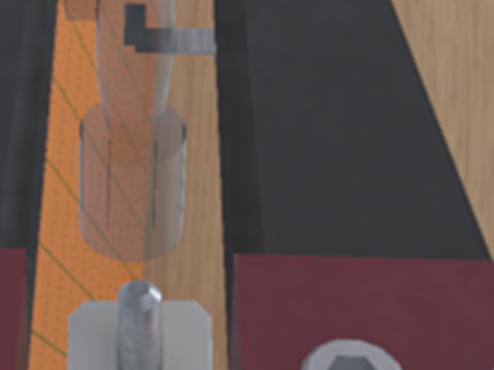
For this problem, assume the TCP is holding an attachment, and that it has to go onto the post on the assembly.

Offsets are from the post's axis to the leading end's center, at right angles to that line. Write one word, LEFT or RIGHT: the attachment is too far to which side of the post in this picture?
LEFT
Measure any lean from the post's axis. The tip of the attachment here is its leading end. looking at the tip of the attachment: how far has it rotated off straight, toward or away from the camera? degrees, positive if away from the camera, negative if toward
+2°
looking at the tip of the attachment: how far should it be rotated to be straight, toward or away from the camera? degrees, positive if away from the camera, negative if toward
-2°
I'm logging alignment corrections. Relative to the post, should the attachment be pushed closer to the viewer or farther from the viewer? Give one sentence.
It should be pushed closer to the viewer.
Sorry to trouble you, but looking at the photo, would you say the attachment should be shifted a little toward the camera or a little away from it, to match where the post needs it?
toward
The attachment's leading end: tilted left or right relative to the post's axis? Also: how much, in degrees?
Left, 1°
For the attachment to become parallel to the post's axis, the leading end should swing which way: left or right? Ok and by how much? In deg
Right, 1°
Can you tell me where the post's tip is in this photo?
[138, 288]
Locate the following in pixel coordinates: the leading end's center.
[130, 225]
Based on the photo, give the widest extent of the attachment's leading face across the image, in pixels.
104 px
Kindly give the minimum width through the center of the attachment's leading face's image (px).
74 px
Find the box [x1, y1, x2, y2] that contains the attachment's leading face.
[79, 189, 182, 263]
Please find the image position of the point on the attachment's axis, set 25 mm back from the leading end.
[134, 54]
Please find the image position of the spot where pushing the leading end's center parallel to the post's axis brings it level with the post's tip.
[131, 272]
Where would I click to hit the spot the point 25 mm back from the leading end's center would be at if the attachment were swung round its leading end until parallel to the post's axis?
[128, 49]
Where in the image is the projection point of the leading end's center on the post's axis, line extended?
[138, 240]
